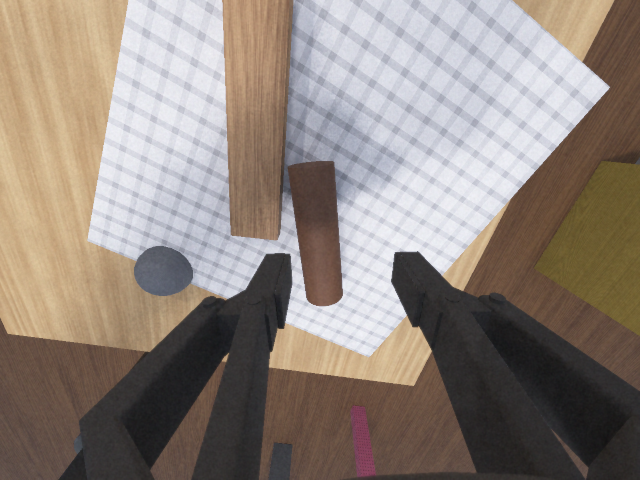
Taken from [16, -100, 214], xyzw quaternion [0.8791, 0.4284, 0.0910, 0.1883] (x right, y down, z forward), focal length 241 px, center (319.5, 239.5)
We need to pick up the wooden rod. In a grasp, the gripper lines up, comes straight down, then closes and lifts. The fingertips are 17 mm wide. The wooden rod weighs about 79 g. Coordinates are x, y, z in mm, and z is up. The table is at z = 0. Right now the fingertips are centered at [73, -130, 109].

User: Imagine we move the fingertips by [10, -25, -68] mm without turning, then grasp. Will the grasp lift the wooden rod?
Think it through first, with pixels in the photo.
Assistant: Open fingertips: [285, 250] and [348, 249]
Their height above the table: 41 mm
Way in: clear.
Between the pads: nothing. They close 4 mm short of it.
Answer: No.
